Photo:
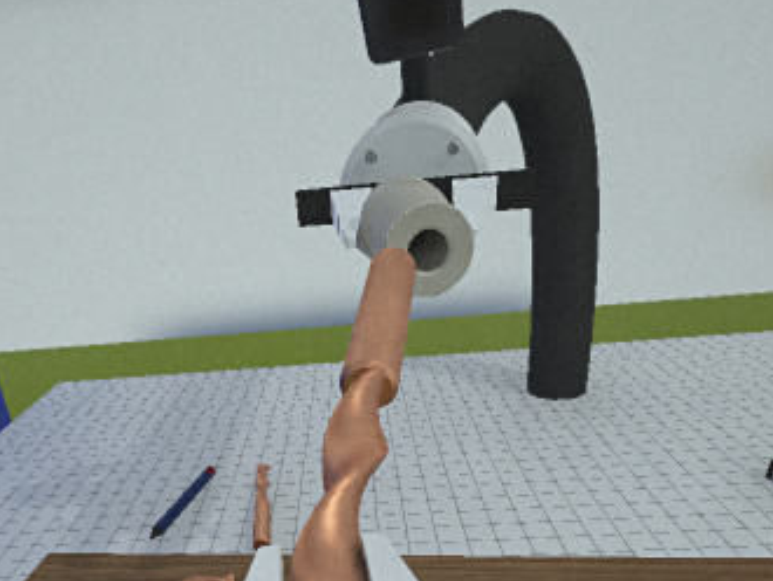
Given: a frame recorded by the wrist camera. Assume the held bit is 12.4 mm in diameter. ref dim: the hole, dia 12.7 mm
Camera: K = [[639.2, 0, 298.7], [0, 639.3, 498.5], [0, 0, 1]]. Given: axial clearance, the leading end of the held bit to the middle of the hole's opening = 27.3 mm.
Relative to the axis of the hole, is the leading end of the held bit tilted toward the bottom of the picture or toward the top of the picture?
up
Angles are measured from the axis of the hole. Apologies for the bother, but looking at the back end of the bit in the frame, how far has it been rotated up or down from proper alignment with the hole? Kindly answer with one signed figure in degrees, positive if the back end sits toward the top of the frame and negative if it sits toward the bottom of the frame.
-11°
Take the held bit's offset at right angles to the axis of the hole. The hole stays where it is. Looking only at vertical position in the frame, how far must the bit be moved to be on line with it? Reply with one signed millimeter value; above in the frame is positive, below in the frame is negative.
-2.1 mm
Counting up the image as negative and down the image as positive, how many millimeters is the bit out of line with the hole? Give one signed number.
-2.1 mm
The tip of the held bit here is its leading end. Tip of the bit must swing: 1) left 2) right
1
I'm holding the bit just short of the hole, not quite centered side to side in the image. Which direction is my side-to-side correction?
Rightward.
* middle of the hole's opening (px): (428, 251)
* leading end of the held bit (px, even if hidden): (393, 267)
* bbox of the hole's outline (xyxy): [408, 229, 449, 272]
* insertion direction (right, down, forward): [-0.04, -0.56, 0.83]
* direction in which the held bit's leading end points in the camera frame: [0.19, -0.69, 0.70]
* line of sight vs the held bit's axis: 25°
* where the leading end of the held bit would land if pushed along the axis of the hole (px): (378, 245)
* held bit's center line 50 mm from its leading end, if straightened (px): (433, 330)
